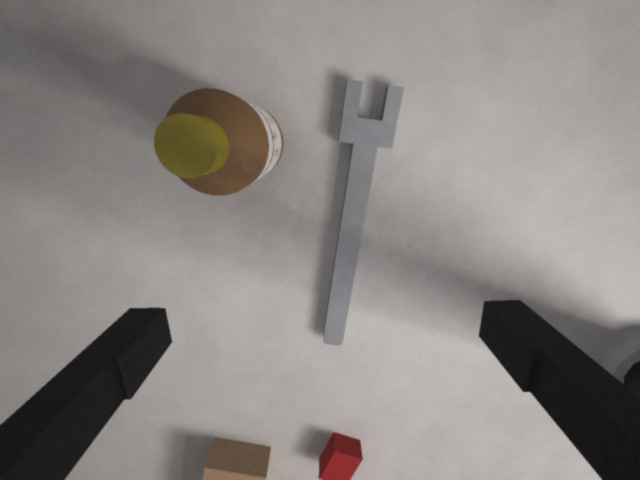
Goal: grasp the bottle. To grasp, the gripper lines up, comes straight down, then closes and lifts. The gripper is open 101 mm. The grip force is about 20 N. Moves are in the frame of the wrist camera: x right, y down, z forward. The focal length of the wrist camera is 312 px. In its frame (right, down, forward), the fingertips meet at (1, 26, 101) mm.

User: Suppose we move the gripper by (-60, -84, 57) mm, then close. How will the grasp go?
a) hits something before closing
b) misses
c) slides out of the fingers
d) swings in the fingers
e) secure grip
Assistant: e
